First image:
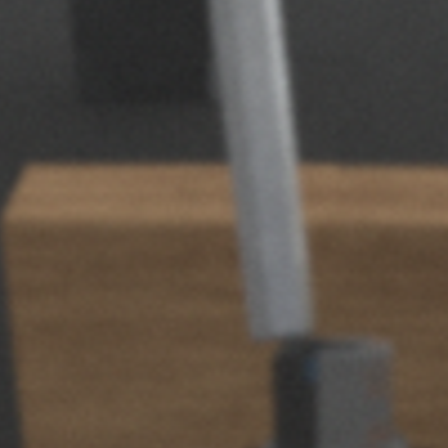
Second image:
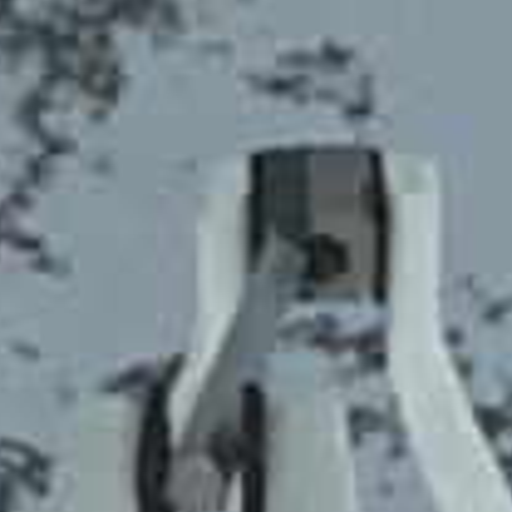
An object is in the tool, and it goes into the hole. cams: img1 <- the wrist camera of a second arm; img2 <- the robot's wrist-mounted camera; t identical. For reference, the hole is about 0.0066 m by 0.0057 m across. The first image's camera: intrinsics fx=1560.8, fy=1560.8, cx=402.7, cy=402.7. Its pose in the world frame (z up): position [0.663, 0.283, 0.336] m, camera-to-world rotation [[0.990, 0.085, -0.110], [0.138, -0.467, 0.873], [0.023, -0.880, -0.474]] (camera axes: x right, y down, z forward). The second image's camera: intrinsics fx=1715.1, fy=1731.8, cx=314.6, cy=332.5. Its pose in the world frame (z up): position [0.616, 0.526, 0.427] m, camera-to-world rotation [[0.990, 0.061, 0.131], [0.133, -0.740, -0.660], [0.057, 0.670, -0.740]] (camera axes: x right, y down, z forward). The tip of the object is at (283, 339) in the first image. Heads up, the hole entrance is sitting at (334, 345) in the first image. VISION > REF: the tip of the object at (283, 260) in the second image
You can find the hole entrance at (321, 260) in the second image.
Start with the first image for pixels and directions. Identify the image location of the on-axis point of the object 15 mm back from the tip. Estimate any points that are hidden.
(263, 166)
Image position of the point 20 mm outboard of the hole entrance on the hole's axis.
(332, 111)
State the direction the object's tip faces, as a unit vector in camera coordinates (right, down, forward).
[0.11, 0.99, 0.06]
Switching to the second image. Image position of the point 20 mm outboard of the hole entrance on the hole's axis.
(328, 327)
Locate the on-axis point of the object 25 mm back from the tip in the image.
(258, 325)
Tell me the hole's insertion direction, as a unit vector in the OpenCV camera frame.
[-0.03, -0.39, 0.92]
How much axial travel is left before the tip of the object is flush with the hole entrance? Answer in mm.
0.5 mm
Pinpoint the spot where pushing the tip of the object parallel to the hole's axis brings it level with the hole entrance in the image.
(283, 259)
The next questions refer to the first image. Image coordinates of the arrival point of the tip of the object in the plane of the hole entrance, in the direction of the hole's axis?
(283, 344)
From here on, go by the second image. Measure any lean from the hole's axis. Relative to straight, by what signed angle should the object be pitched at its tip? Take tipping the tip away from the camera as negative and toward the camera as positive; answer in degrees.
+6°
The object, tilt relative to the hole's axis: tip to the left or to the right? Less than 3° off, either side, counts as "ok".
right
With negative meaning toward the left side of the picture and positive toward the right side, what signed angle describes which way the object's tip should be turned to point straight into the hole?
-6°
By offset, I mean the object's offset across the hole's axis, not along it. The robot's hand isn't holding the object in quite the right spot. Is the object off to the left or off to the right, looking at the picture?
It's off to the left.
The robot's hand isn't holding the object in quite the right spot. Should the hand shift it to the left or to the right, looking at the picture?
It should shift it to the right.
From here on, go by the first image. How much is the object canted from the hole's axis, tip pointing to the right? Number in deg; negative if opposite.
+6
